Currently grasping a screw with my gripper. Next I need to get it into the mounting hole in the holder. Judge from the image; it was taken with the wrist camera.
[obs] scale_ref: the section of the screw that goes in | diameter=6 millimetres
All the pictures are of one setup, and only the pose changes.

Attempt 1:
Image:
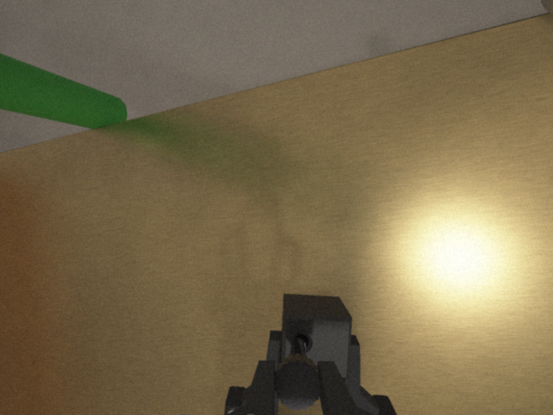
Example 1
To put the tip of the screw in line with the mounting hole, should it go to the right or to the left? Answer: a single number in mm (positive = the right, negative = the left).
+1.6
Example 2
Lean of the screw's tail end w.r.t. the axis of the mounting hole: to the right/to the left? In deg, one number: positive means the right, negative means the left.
-3
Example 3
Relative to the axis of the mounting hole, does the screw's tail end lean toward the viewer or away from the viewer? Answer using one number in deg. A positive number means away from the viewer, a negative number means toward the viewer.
-7
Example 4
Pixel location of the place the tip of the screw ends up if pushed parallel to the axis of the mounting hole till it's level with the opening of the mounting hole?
(298, 343)
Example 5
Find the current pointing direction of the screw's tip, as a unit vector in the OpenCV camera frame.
[0.08, 0.10, 0.99]

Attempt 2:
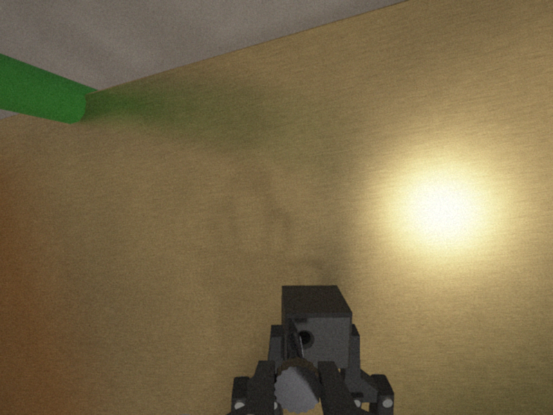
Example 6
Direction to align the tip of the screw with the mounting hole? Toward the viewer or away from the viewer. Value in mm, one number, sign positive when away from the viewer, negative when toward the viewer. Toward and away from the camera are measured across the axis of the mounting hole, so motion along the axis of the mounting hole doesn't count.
+3.5
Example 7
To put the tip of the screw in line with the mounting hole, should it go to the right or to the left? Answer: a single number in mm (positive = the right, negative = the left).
+4.2
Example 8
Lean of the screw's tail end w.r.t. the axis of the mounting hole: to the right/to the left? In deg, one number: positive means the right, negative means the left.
-1
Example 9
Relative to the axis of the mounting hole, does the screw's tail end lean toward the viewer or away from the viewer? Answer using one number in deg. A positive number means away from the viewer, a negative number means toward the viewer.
-8
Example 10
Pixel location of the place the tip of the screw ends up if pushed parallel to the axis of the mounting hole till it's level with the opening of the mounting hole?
(292, 334)
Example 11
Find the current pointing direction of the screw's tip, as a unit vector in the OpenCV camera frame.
[0.01, -0.01, 1.00]

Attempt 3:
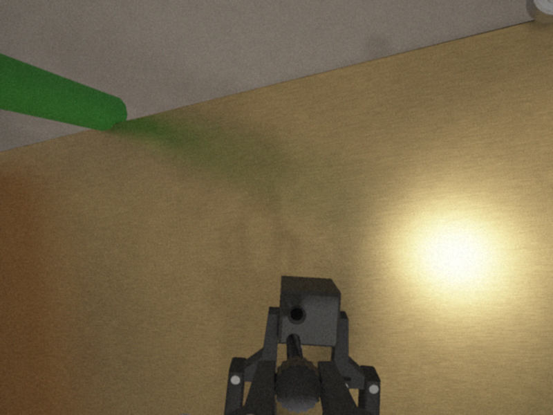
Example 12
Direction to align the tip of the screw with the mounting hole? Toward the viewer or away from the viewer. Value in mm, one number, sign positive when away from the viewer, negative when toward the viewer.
-2.8
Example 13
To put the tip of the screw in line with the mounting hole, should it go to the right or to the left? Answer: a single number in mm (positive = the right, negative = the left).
+2.7
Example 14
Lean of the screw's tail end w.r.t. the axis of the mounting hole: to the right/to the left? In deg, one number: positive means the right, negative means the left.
0
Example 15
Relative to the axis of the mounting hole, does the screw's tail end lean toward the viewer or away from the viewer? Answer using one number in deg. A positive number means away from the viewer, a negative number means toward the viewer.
-1
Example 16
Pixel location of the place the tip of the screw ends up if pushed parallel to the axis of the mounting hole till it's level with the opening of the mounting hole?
(291, 321)
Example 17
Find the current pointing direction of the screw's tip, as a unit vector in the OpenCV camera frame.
[0.01, 0.01, 1.00]

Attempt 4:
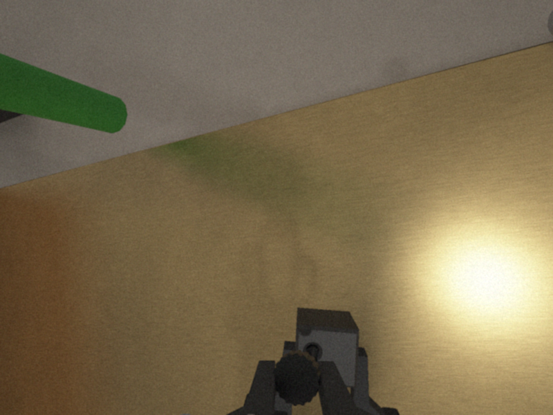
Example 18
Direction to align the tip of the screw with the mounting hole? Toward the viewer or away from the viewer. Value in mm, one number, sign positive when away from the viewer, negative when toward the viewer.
+5.4
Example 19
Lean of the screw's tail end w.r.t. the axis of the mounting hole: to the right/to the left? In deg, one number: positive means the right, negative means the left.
-10
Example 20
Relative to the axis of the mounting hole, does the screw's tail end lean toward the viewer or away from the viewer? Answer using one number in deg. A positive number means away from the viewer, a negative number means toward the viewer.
-11
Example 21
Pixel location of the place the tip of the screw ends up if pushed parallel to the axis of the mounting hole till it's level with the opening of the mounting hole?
(311, 340)
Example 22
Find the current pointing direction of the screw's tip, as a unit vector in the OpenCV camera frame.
[0.26, 0.23, 0.94]

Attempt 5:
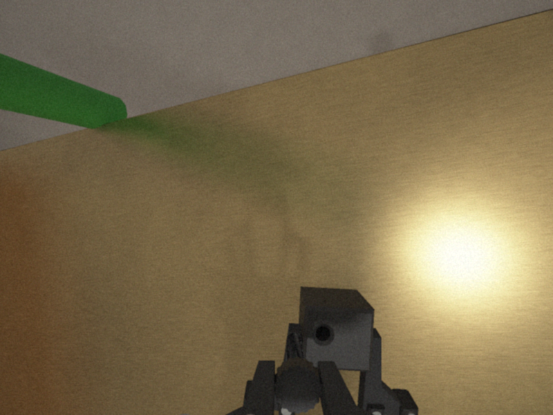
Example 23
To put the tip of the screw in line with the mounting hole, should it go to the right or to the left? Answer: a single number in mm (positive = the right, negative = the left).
+12.3
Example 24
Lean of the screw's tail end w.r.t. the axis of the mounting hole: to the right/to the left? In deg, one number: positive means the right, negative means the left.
0
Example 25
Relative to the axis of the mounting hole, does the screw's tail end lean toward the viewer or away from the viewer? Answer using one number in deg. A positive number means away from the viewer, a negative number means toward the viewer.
0
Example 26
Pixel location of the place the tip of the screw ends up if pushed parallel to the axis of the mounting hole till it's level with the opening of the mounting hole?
(293, 338)
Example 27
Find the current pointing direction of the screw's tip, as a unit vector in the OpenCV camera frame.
[0.01, -0.01, 1.00]

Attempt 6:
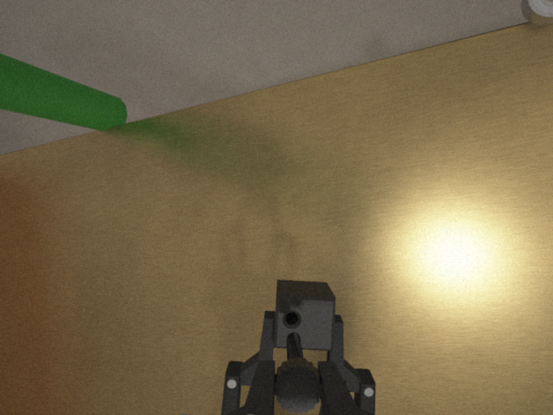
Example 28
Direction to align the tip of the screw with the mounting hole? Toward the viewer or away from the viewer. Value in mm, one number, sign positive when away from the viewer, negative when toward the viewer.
0.0
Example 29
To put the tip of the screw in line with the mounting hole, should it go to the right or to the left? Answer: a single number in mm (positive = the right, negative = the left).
0.0
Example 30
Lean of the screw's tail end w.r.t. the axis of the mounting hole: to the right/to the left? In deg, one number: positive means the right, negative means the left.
0
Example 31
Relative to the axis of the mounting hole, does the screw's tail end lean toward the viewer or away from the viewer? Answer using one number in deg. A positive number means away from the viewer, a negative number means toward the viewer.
0
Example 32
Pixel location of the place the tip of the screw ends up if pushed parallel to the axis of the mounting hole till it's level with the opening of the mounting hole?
(291, 319)
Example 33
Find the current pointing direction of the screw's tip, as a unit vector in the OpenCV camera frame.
[0.01, -0.01, 1.00]

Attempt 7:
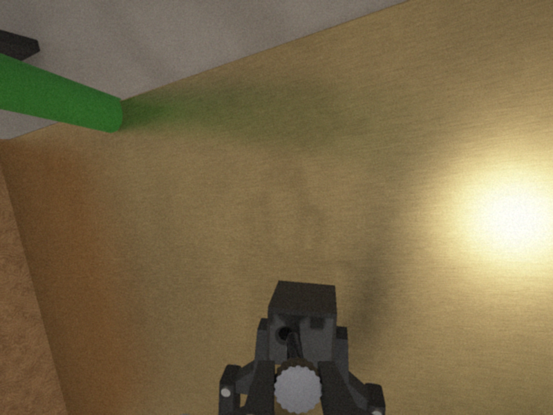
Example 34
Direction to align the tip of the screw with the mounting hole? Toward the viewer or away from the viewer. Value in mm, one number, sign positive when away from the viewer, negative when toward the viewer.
+0.9
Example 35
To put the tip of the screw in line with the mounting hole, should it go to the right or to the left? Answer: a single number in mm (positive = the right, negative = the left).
-3.5
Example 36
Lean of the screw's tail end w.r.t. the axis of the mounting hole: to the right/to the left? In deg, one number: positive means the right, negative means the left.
+6
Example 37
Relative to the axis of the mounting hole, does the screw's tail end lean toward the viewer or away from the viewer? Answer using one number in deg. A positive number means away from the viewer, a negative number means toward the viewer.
-10
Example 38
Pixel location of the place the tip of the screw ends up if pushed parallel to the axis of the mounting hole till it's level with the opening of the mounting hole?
(294, 336)
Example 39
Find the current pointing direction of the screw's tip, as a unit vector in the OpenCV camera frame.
[0.01, -0.01, 1.00]

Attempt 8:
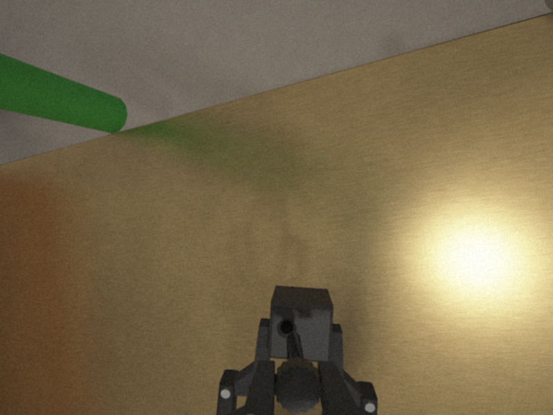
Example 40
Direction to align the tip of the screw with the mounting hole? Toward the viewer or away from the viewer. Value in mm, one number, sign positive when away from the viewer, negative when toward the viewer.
+1.5
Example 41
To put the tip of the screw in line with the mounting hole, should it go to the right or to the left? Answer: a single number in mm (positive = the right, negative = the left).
-3.2
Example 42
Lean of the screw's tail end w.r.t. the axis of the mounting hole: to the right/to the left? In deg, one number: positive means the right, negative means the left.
+3
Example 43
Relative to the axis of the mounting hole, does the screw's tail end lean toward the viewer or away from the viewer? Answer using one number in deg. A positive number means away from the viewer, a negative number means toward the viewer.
0
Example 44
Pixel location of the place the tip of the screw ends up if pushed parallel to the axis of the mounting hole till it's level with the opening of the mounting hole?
(294, 325)
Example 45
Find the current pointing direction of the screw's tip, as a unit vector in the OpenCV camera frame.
[0.01, -0.01, 1.00]
